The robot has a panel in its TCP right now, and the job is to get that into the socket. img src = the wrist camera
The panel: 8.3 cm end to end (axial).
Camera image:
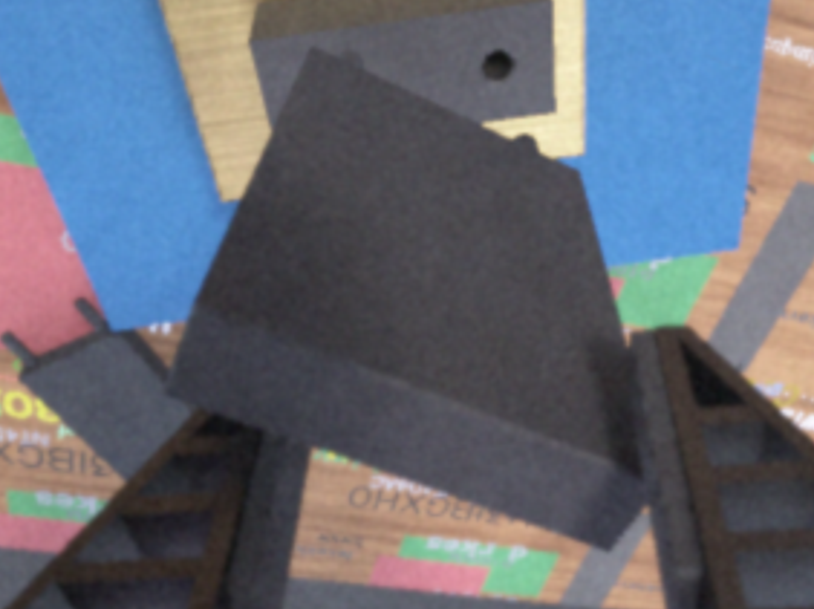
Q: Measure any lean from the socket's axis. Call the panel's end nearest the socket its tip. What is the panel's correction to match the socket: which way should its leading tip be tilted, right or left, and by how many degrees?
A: Left, 4 degrees
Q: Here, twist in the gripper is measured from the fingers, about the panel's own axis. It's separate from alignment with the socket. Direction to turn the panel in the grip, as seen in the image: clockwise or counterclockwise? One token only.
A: counterclockwise
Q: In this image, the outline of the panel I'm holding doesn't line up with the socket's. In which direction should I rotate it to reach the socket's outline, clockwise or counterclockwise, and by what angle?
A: Counterclockwise, 31°.
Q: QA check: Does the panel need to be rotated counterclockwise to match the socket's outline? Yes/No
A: Yes
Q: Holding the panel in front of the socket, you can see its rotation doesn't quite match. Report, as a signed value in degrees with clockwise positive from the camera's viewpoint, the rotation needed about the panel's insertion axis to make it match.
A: -31 degrees
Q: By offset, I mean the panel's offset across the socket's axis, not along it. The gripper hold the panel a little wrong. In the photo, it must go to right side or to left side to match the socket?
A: Left side
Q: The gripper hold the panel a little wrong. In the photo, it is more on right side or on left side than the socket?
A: Right side
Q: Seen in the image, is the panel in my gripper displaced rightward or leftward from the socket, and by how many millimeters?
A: Rightward, 4.2 mm
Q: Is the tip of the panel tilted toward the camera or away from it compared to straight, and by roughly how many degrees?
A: Away from the camera, 7°
